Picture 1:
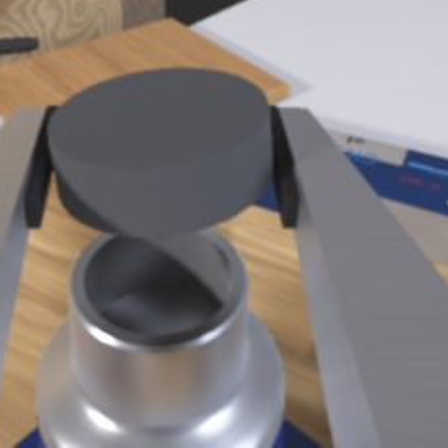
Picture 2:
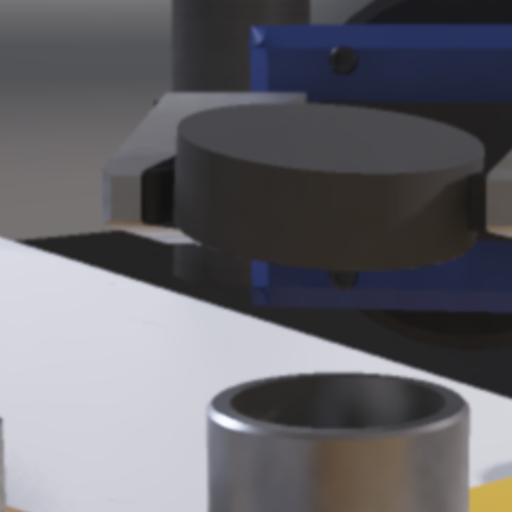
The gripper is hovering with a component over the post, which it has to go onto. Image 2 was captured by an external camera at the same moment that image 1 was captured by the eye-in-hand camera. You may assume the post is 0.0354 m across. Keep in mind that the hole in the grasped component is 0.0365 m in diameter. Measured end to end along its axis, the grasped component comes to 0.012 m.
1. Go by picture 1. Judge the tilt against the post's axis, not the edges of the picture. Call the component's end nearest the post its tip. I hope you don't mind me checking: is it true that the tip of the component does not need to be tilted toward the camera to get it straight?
Yes

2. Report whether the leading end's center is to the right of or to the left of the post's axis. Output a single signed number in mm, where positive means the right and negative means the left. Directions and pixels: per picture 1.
1.7

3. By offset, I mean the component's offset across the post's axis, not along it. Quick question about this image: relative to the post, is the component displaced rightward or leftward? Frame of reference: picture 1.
It's displaced rightward.

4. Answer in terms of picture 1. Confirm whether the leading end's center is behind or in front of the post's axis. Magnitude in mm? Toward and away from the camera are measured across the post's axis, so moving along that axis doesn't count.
Behind, 0.4 mm

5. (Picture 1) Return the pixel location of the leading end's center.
(165, 171)

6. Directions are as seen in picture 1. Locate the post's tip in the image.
(158, 274)

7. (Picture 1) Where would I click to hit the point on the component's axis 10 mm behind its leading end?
(159, 122)

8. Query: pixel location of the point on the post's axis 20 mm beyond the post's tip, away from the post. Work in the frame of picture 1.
(156, 189)

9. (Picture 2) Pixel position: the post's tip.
(338, 401)

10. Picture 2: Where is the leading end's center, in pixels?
(324, 228)

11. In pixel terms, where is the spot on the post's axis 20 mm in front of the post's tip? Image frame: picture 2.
(338, 254)

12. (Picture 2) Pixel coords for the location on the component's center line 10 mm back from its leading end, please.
(330, 153)

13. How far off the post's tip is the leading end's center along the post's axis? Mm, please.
23.5 mm

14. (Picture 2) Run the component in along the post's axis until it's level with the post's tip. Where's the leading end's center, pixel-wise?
(325, 401)

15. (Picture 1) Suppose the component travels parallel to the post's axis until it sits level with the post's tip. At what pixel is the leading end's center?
(166, 272)
